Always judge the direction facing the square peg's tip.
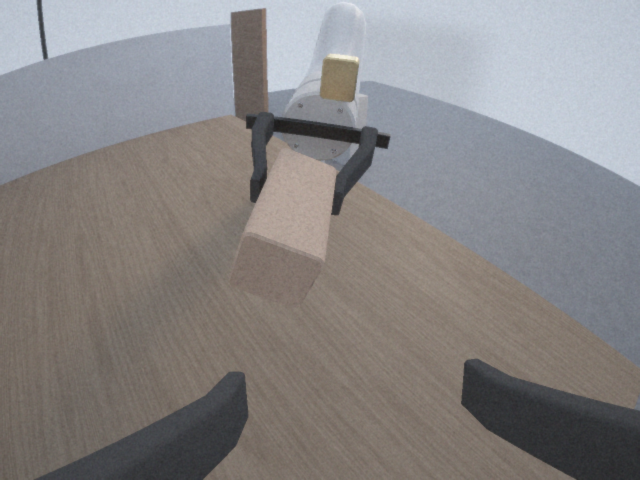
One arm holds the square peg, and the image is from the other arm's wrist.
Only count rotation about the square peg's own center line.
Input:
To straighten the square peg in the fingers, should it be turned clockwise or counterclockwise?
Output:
Counterclockwise
